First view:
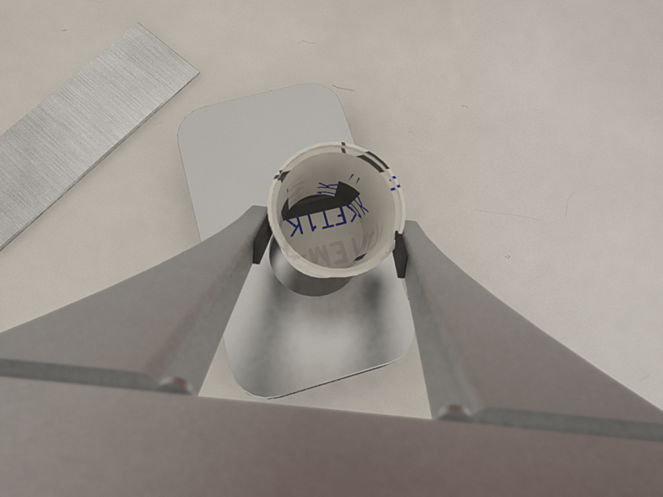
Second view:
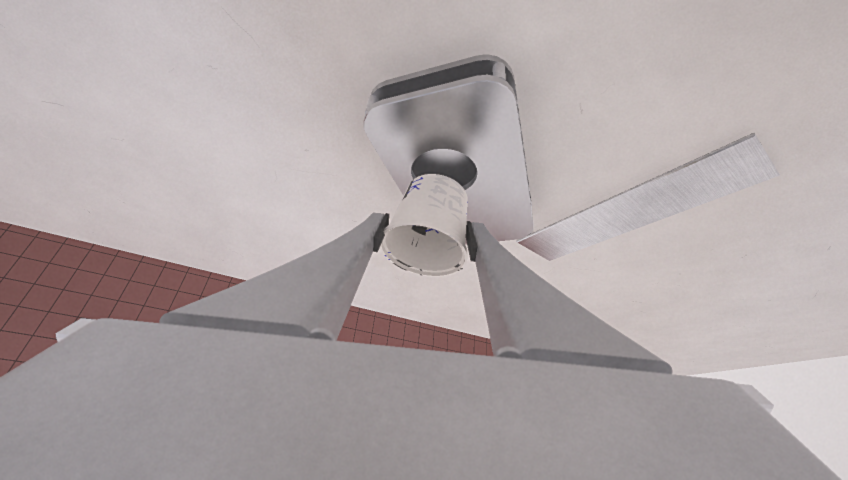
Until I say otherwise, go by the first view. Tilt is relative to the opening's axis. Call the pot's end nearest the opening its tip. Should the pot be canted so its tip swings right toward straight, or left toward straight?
Right
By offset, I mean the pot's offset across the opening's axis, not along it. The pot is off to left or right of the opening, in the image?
Right
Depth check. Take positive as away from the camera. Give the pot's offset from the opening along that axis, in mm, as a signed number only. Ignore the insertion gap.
+2.1
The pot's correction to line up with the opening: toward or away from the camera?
Toward
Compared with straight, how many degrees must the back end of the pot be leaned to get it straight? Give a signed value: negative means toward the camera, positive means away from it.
+5°
